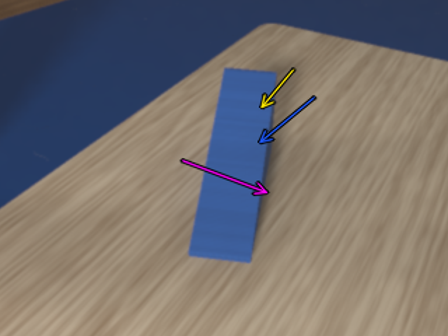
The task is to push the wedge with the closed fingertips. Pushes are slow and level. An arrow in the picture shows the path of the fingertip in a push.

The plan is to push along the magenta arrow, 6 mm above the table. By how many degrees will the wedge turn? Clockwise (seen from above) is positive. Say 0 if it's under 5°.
-43
